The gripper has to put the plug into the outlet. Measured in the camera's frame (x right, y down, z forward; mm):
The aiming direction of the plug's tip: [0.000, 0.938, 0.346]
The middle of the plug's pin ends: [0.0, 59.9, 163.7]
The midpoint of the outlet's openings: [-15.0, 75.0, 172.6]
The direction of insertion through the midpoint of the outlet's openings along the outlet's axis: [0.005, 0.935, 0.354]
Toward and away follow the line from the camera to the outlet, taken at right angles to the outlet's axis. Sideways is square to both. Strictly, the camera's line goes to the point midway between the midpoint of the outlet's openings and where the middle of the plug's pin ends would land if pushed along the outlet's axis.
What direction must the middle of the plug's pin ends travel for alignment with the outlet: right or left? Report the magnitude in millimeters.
14.9 mm left
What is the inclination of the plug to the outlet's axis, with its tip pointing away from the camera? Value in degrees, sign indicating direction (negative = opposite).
0
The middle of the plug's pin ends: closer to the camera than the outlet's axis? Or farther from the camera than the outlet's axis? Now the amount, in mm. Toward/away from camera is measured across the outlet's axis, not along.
3.9 mm closer
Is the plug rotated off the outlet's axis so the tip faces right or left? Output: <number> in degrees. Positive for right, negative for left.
0
